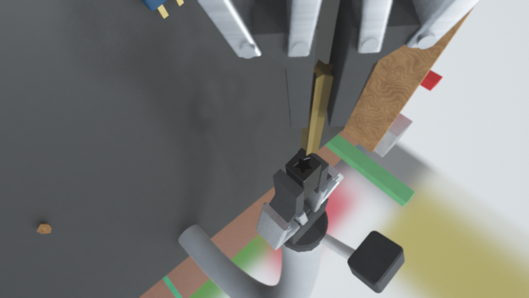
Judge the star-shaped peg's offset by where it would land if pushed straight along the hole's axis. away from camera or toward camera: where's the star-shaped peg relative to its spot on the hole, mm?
away from camera, 5.2 mm
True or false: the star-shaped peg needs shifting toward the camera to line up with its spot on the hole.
True
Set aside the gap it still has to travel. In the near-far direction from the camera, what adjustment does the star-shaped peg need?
Move it nearer the camera.
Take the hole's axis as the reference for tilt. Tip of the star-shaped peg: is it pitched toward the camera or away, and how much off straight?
Toward, 2°
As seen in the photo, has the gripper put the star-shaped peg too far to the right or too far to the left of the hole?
It has put it too far to the right.
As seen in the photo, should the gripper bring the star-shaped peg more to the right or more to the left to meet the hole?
It should bring it more to the left.
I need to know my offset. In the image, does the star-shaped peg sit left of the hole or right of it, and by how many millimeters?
Right of it, 3.7 mm
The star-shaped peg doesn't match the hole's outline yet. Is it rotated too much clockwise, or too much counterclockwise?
It's rotated too much clockwise.
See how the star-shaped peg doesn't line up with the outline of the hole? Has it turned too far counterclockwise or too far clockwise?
clockwise
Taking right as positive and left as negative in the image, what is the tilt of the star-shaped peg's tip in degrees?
-2°
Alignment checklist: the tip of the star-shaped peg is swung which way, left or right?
left
